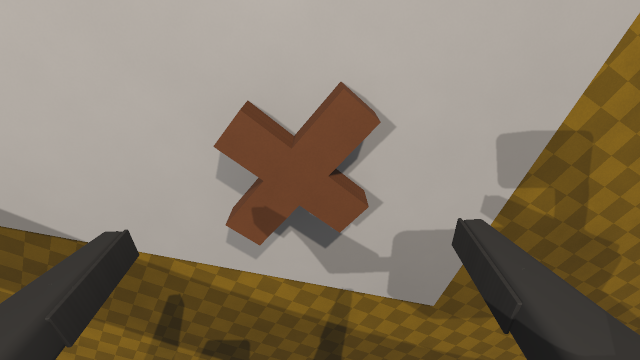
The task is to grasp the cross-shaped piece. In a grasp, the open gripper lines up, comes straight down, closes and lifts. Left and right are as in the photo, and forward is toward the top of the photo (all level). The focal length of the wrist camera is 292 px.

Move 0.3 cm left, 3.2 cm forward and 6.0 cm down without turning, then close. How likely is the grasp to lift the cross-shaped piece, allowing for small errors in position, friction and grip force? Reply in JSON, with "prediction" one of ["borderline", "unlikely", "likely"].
{"prediction": "unlikely"}
